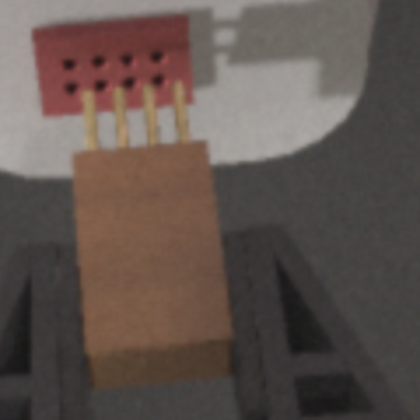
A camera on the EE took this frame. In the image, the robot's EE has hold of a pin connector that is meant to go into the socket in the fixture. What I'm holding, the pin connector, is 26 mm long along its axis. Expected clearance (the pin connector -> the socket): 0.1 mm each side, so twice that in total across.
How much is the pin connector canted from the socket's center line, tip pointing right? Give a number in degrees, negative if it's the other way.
-1

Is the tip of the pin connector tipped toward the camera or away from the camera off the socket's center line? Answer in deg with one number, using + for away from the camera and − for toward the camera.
-15

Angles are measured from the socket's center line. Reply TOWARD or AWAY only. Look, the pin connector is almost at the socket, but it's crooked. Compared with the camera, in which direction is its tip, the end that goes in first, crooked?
TOWARD

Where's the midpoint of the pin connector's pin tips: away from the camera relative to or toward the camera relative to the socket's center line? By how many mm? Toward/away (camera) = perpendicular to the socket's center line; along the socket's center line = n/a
Toward, 0.1 mm

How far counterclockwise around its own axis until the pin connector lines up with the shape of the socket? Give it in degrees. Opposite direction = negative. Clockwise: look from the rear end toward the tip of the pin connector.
1

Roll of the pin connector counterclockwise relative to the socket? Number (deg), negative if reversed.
-1
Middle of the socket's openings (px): (114, 73)
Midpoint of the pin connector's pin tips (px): (133, 98)
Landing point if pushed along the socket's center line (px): (131, 71)
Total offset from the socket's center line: 1.5 mm
